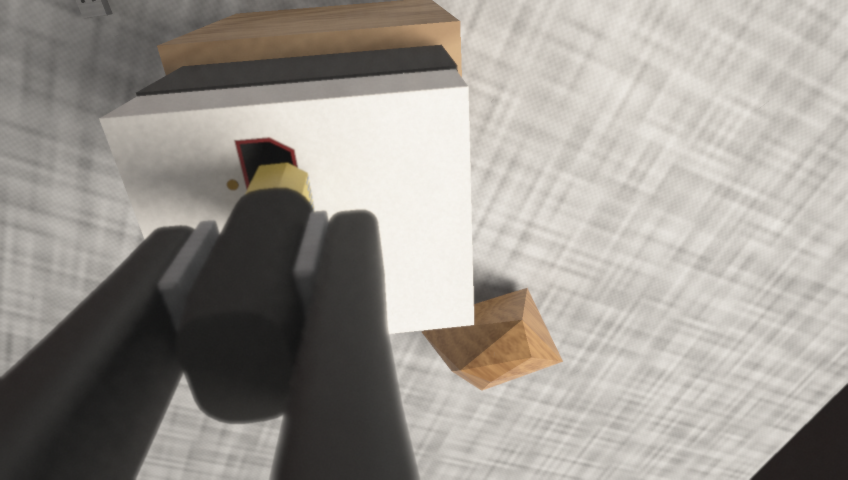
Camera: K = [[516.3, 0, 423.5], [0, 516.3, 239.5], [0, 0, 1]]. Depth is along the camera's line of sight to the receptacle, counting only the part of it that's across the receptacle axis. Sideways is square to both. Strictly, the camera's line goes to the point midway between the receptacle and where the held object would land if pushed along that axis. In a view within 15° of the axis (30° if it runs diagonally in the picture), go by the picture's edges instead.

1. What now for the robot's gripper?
Shift the held power plug 4.0 mm left and 1.4 mm closer to the camera. Then guide it straight in.

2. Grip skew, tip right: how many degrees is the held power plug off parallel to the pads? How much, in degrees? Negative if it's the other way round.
-3
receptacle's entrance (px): (272, 180)
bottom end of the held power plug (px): (290, 200)
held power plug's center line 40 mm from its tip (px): (247, 343)
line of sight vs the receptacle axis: 25°
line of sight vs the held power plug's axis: 24°
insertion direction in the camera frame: [-0.08, -0.48, 0.87]
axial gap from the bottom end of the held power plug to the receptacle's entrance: 1.7 mm
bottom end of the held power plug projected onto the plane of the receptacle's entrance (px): (292, 196)
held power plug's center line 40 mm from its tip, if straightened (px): (238, 350)
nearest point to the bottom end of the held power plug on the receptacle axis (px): (271, 184)
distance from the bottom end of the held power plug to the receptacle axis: 4.3 mm
